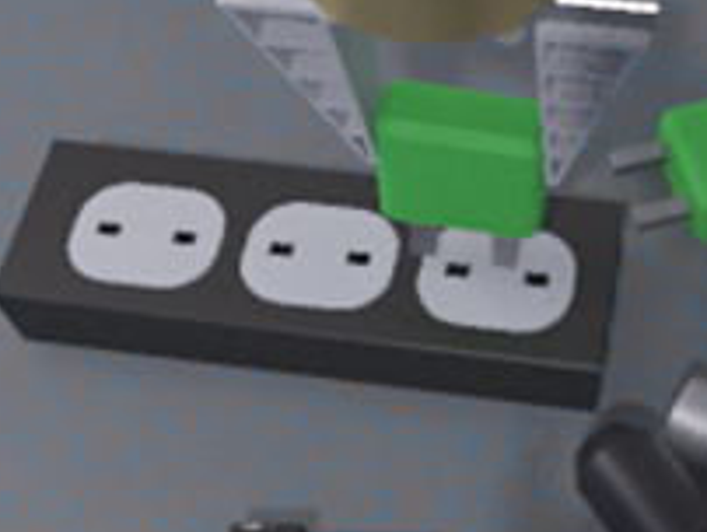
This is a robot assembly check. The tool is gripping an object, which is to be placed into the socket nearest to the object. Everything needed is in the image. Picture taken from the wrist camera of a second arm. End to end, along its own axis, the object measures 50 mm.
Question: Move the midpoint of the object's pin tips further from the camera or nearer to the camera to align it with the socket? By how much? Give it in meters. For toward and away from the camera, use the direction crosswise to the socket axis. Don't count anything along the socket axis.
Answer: nearer, 0.005 m

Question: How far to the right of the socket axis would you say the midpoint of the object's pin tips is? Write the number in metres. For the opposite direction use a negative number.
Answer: -0.009

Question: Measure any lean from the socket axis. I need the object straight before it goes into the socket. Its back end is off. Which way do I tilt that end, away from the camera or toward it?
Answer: Toward the camera.

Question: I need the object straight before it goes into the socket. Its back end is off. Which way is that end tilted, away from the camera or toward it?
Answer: Away from the camera.

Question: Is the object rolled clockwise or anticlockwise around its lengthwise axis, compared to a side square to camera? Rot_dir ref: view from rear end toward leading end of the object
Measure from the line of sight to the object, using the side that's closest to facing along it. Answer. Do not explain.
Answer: clockwise

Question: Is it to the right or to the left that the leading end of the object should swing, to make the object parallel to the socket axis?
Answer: right
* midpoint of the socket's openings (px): (497,275)
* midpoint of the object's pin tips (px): (464,257)
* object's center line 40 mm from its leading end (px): (463,141)
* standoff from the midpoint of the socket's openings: 0.002 m
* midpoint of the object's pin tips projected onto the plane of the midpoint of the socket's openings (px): (464,261)
